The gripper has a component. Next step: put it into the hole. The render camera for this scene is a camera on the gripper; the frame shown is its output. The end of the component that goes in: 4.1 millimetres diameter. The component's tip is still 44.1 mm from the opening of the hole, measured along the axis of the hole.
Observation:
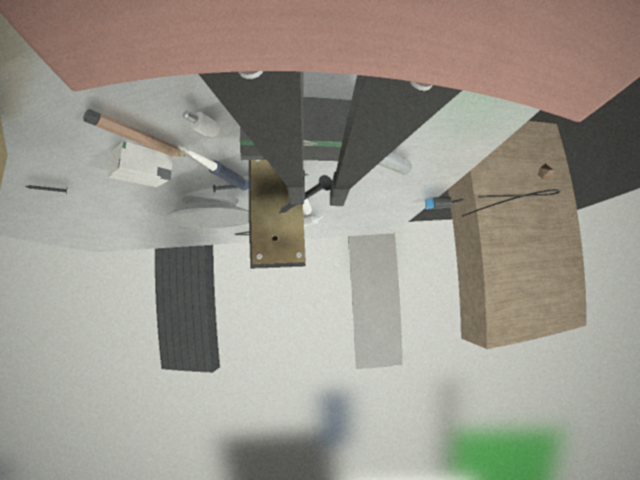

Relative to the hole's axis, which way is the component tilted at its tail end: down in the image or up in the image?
up

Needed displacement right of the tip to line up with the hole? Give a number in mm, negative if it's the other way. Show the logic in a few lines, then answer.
Tip at (279, 212), hole at (275, 238)
Gap along the axis ≈ 44.1 mm
Pushed straight in, it lands at (275, 225)
Its miss has a component of 0.2 px right
Scale that way ≈ 1.26 px/mm
Offset = 0.2 / 1.26 = 0.2 mm
Answer: -0.2

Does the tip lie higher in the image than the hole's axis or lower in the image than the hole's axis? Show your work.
Tip at (279, 212), hole at (275, 238)
Gap along the axis ≈ 44.1 mm
Pushed straight in, it lands at (275, 225)
Its miss has a component of 12.9 px up in the image
Scale that way ≈ 1.25 px/mm
Offset = 12.9 / 1.25 = 10.3 mm
Answer: higher
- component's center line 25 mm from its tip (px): (298, 200)
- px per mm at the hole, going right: 1.3
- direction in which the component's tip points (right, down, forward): [-0.57, 0.24, 0.78]
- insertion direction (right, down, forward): [-0.19, 0.14, 0.97]
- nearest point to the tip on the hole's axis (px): (278, 228)
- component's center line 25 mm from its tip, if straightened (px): (281, 203)
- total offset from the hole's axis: 10.4 mm
